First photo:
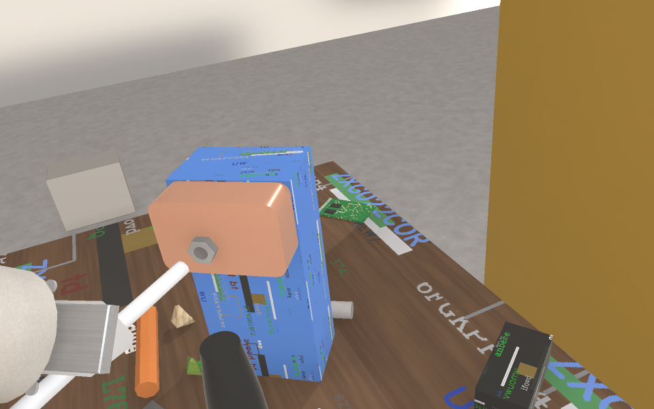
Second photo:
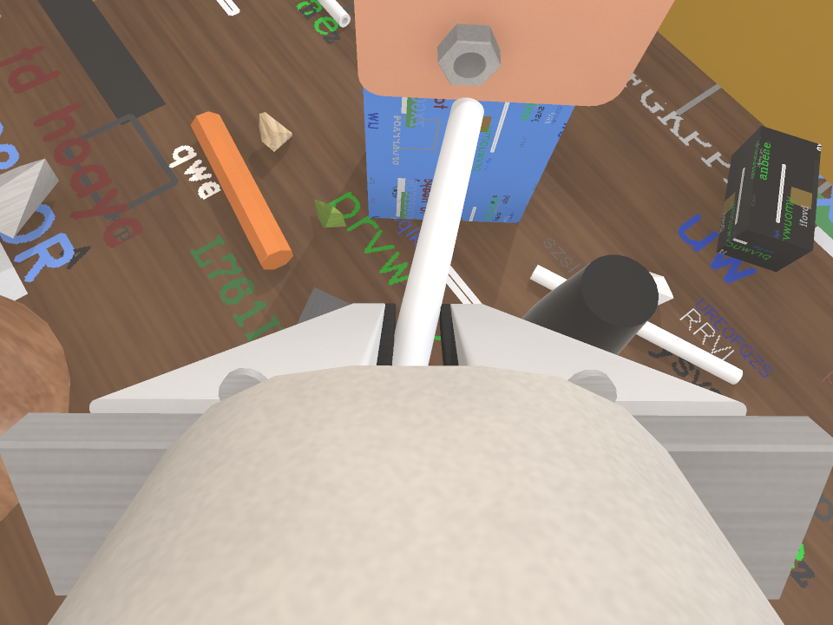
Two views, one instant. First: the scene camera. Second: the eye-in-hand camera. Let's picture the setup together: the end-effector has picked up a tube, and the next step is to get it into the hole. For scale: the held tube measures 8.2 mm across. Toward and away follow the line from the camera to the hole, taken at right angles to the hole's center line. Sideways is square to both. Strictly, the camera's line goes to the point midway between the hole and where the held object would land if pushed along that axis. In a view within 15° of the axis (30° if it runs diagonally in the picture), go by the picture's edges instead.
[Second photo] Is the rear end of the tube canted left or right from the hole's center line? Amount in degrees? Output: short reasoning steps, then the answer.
Leading end at [467, 110]
50 mm back along its center line: [425, 289]
If it were straight, that would be at [474, 296]
The difference has a component of 48.8 px left
At about 4.68 px/mm, that's 48.8 / 4.68 = 10.4 mm
Its rear end leans asin(10.4 / 50) = 12° that way, so its leading end points right
Answer: Left, 12°

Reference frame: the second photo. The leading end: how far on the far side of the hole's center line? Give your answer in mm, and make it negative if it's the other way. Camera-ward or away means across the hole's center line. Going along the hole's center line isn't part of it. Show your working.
The second photo: leading end at [467, 110], hole at [469, 65]
The first photo: leading end at [182, 267], hole at [200, 253]
Let g be the gap along the axis, d the offset away from the second photo's camera, and s the offset to the right in the second photo
s ≈ -1.0 mm
In the second photo it looks 10.0 mm out along the axis: 0.7 g + 0.72 d = 10.0
In the first photo it looks -3.3 mm across the axis (right is positive): 0.78 d + 0.62 s = -3.3
Solving: g = 17.8 mm, d = -3.4 mm
Answer: -3.4

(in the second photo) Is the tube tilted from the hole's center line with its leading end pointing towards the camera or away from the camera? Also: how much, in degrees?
Away, 3°

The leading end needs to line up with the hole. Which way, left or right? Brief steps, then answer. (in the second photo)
Leading end at [467, 110], hole at [469, 65]
Gap along the axis ≈ 17.9 mm
Pushed straight in, it lands at [465, 55]
Its miss has a component of 3.6 px left
Scale that way ≈ 3.81 px/mm
Offset = 3.6 / 3.81 = 0.9 mm
Answer: Right
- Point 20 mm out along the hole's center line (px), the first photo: [185, 274]
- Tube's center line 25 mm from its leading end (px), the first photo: [151, 295]
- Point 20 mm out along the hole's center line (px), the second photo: [472, 126]
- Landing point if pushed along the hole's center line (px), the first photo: [196, 248]

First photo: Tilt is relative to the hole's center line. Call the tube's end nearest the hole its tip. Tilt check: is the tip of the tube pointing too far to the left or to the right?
right

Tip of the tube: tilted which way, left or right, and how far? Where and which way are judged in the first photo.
10° to the right
